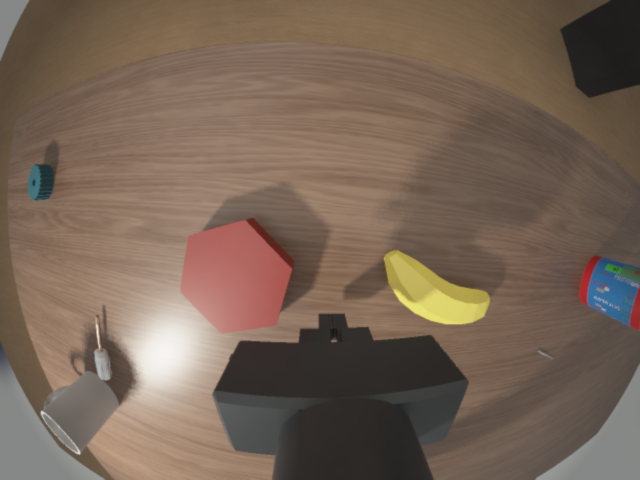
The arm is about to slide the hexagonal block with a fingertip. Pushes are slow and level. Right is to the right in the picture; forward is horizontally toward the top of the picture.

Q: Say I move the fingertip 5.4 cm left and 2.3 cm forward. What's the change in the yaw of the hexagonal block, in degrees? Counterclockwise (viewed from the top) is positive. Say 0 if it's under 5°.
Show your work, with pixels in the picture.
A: The push goes from [331, 319] to [257, 289].
In the picture, it goes mostly left.
The center of mass is at [235, 277].
The push's line passes through the center of mass.
Pushing left, through the center of mass, slides it with almost no turn.
Answer: 0

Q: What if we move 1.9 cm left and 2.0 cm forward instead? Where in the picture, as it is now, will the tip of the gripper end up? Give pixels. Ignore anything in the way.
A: [304, 294]
